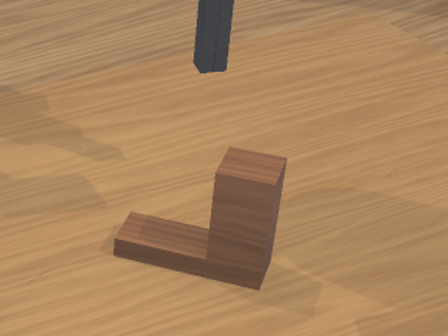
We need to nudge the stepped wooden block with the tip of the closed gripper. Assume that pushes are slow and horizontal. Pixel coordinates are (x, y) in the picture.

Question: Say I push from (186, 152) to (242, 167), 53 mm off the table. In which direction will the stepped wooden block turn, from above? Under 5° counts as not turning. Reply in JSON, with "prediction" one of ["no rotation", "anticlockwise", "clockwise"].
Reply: {"prediction": "clockwise"}
